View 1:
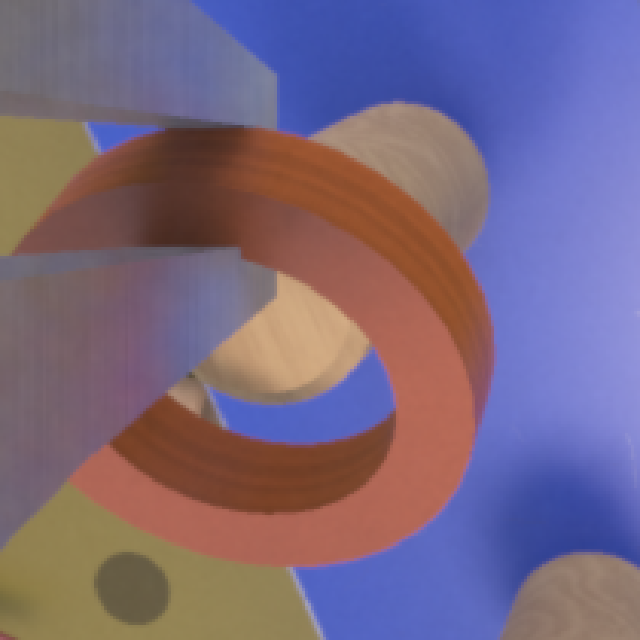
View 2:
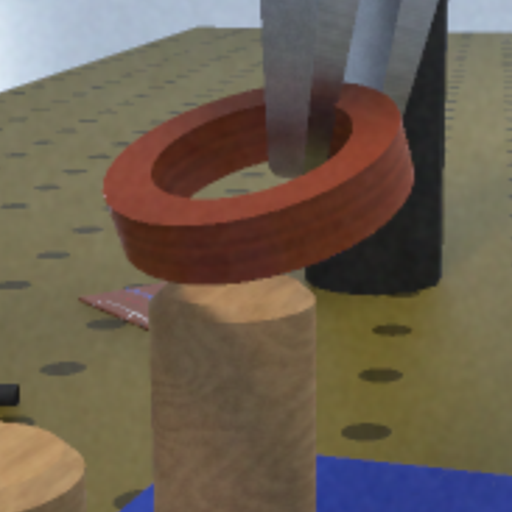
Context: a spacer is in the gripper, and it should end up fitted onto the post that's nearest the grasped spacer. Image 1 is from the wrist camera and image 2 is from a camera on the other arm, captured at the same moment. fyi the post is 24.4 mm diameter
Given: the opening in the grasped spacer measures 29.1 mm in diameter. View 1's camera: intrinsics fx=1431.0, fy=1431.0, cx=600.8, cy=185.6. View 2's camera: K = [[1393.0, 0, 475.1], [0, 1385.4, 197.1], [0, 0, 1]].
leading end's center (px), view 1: (265, 324)
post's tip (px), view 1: (254, 298)
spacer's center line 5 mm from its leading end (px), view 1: (247, 359)
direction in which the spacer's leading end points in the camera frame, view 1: [0.12, -0.54, 0.84]
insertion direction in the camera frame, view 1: [0.14, -0.20, 0.97]
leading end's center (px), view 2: (269, 204)
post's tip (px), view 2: (232, 287)
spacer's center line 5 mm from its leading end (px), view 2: (260, 174)
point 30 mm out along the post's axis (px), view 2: (229, 85)
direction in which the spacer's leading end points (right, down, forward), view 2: [0.19, 0.86, 0.47]
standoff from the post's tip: 13.1 mm
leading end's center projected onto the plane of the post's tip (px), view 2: (270, 291)
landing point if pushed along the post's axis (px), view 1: (313, 286)
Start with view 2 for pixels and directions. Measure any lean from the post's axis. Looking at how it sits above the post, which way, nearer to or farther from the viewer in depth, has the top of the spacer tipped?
Toward the viewer
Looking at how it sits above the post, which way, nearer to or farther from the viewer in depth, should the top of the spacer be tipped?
Away from the viewer
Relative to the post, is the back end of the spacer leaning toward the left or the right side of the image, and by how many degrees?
Toward the left side, 14 degrees
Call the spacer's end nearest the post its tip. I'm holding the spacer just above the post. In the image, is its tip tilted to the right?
Yes
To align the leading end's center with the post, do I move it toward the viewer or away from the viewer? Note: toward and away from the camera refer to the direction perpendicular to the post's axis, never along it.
away
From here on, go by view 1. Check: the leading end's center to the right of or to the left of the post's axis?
right
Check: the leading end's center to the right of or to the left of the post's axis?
right
